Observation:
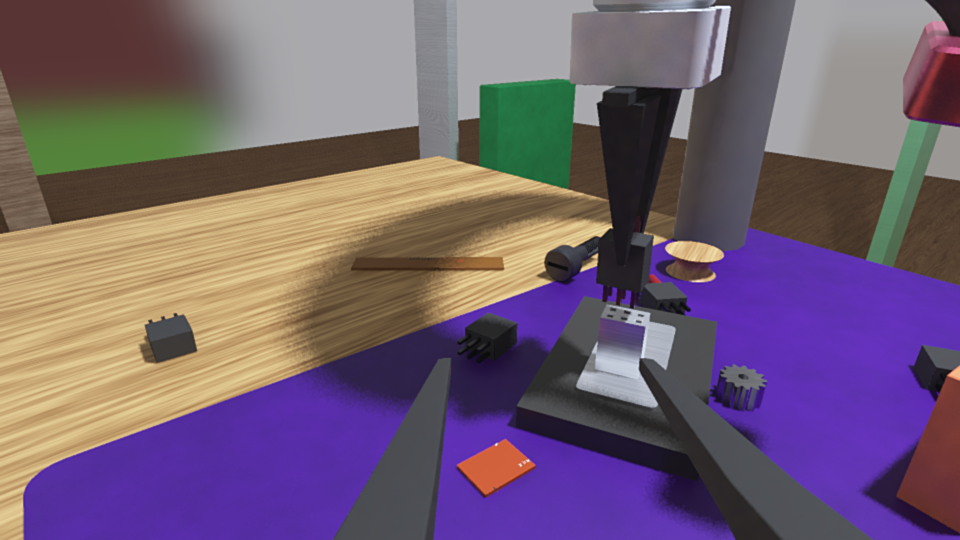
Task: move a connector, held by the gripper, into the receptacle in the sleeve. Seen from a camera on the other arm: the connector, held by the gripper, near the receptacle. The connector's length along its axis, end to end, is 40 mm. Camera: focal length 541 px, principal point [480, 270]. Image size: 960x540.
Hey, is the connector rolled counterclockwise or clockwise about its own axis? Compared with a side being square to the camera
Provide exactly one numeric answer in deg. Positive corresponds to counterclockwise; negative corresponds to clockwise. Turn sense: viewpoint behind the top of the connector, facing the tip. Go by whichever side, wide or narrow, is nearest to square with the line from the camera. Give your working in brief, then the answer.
Across its tip, its midline runs from [605, 297] to [636, 305]
Square to the camera, that would run from [604, 299] to [637, 303]
So it's rolled about 16° clockwise
Answer: -16
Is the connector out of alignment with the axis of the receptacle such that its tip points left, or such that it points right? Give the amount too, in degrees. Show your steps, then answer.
Tip at [620, 301]
20 mm back along its center line: [623, 270]
If it were straight, that would be at [624, 269]
The difference has a component of 1.0 px left
At about 1.85 px/mm, that's 1.0 / 1.85 = 0.5 mm
Its top leans asin(0.5 / 20) = 1° that way, so its tip points right
Answer: right, 1°
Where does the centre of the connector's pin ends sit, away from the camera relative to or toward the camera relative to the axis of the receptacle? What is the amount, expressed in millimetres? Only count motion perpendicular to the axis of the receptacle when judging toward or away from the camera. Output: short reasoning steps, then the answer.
Tip at [620, 301], receptacle at [625, 315]
Gap along the axis ≈ 8.1 mm
Pushed straight in, it lands at [619, 313]
Its miss has a component of 0.5 px away from the camera
Scale that way ≈ 0.8 px/mm
Offset = 0.5 / 0.8 = 0.6 mm
Answer: away, 0.6 mm
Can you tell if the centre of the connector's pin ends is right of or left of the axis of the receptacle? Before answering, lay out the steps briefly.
Tip at [620, 301], receptacle at [625, 315]
Gap along the axis ≈ 8.1 mm
Pushed straight in, it lands at [619, 313]
Its miss has a component of 6.5 px left
Scale that way ≈ 1.79 px/mm
Offset = 6.5 / 1.79 = 3.6 mm
Answer: left
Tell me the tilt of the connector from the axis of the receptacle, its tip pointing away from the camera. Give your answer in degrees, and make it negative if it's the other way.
3
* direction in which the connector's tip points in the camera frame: [0.04, 0.90, 0.44]
